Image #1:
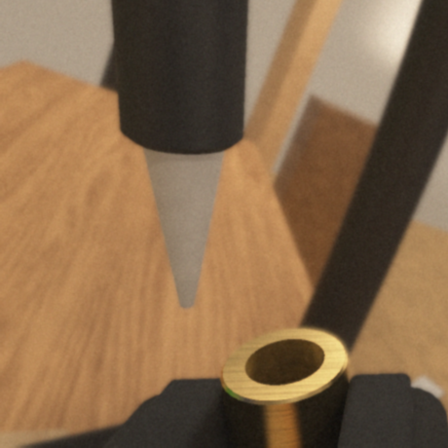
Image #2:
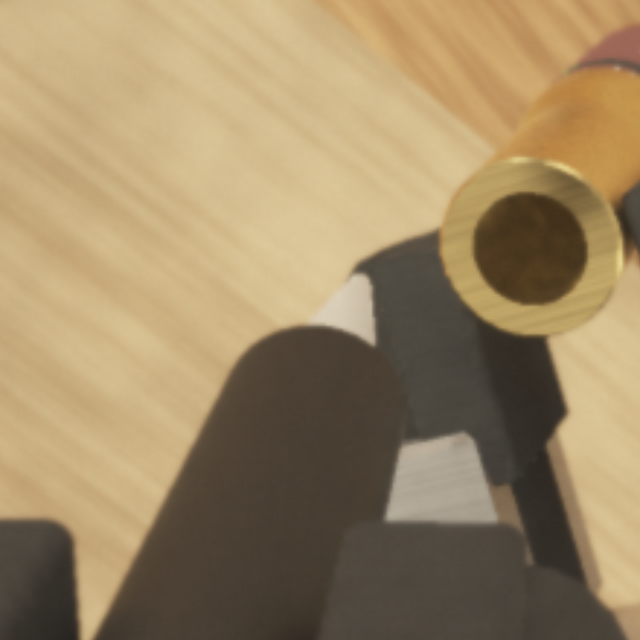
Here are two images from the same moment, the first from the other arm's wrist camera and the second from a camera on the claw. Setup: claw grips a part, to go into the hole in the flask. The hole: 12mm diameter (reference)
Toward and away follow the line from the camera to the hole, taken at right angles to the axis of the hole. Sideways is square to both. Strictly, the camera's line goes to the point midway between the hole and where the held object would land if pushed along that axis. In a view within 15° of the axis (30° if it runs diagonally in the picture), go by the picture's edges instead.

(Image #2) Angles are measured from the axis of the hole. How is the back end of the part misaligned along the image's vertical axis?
Tilted down
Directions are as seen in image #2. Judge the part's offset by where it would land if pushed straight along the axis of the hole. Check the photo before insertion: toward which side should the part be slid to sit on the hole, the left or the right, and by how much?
The right, 15.1 mm
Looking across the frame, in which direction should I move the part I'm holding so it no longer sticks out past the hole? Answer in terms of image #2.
To the right.
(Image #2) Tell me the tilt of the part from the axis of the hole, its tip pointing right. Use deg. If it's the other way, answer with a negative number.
-12
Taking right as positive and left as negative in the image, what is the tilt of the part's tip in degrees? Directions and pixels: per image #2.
-12°
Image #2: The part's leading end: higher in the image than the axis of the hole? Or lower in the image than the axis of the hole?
lower
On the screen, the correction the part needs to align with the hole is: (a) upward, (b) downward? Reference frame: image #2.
(a) upward
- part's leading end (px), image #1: (187, 304)
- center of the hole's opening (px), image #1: (285, 360)
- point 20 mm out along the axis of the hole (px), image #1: (273, 238)
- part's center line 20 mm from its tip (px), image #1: (185, 183)
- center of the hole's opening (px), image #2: (529, 249)
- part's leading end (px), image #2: (359, 284)
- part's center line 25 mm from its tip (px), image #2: (319, 396)
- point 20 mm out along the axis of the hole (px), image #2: (479, 315)
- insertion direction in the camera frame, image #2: [0.20, -0.18, 0.96]
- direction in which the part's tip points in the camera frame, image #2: [-0.01, -0.23, 0.97]
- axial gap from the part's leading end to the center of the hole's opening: 8.3 mm
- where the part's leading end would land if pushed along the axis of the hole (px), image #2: (386, 258)
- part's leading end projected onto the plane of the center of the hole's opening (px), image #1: (195, 351)
